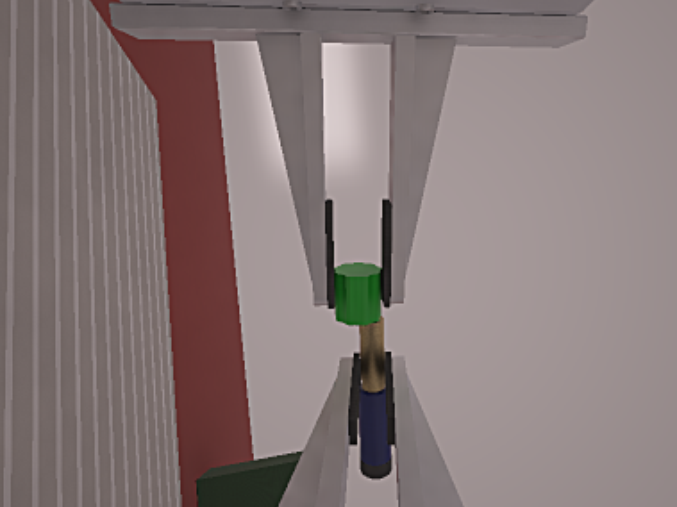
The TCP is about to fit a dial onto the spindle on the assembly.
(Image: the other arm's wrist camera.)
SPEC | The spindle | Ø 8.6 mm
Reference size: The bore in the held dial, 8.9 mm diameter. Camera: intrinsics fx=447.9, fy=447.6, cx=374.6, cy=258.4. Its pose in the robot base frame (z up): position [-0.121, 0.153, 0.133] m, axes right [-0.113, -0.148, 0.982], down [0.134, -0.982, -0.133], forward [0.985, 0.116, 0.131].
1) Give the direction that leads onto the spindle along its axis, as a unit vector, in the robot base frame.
[0.35, -0.93, -0.07]
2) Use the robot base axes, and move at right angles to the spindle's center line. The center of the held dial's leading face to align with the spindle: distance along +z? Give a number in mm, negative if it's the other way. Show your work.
Move right ≈ 4.6 mm, along [-0.09, -0.11, 0.99]
Move farther from the camera ≈ -0.8 mm, along [0.93, 0.34, 0.12]
z: 4.6 × 0.99 + -0.8 × 0.12 = 4.5 mm
So: +4.5
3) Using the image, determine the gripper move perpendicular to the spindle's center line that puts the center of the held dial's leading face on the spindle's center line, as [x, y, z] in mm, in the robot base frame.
[-1.1, -0.8, 4.4]
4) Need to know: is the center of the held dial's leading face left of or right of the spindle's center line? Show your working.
Leading end at (358, 316), spindle at (371, 318)
Gap along the axis ≈ 0.7 mm
Pushed straight on, it lands at (358, 318)
Its miss has a component of 13.2 px left
Scale that way ≈ 2.9 px/mm
Offset = 13.2 / 2.9 = 4.6 mm
So: Left
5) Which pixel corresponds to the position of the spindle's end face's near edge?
(371, 323)
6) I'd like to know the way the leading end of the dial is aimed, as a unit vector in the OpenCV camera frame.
[-0.01, 0.96, 0.28]
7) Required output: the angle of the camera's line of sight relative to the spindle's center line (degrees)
69°
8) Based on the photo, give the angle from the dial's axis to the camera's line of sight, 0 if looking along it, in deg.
66°
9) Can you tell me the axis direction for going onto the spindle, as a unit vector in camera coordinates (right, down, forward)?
[0.03, 0.97, 0.23]
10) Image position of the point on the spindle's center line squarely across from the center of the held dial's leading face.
(371, 316)
